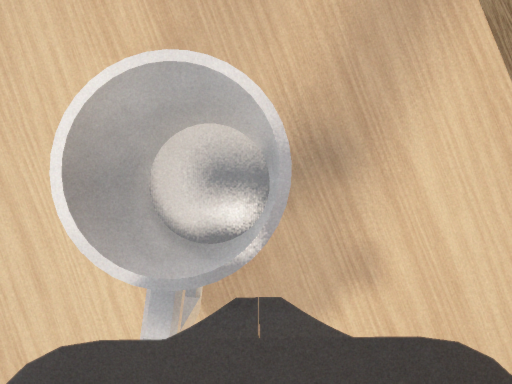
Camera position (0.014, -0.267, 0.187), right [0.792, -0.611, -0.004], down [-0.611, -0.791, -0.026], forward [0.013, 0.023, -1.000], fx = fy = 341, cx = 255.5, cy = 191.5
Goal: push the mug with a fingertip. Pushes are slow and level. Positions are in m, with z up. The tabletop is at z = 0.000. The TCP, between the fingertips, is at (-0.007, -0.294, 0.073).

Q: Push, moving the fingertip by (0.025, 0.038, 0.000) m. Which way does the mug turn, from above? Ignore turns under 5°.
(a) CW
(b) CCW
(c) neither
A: b

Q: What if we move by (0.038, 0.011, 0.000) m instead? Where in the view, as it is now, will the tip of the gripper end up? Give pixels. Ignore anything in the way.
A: (329, 206)
